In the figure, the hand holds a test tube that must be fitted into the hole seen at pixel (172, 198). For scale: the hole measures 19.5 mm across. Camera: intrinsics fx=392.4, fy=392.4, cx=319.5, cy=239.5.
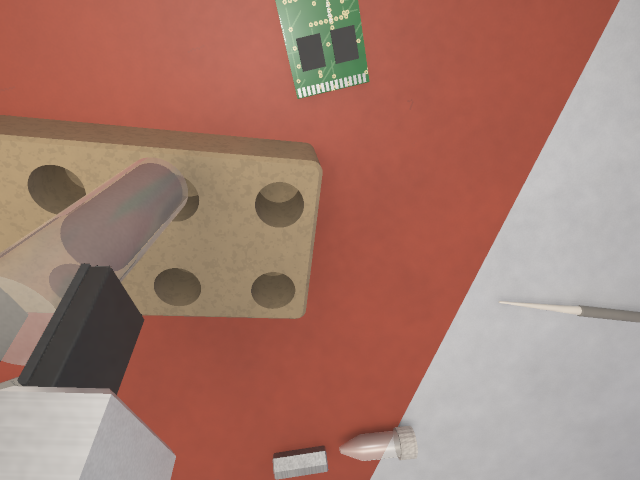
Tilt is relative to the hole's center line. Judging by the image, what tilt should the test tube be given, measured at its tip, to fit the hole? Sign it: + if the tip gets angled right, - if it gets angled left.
-8°

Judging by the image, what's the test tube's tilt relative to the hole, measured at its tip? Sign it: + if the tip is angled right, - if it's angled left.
8°

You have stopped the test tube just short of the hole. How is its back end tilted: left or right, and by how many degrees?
Left, 8°

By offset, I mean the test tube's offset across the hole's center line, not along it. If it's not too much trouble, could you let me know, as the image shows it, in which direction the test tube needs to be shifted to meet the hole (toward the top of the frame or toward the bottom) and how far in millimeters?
Toward the bottom of the frame, 14.5 mm

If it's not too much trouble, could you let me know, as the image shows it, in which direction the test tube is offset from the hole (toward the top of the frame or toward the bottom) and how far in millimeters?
Toward the top of the frame, 14.5 mm

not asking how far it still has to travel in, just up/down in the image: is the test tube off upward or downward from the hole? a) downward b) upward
b

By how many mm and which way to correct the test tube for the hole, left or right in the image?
4.4 mm left
